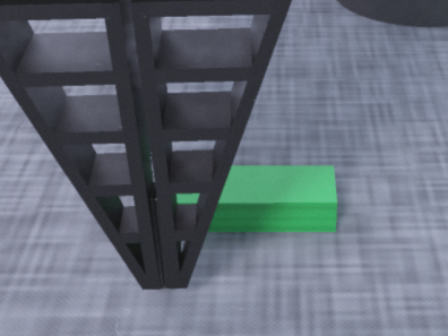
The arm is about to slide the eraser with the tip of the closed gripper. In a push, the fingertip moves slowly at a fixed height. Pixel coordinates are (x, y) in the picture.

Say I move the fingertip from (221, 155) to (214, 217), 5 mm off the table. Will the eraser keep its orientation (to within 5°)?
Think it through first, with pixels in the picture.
In the picture, it goes mostly down.
The center of mass is at (254, 198).
The push's line passes left of the center of mass.
Pushing down, left of the center of mass, turns it counterclockwise.
Answer: No
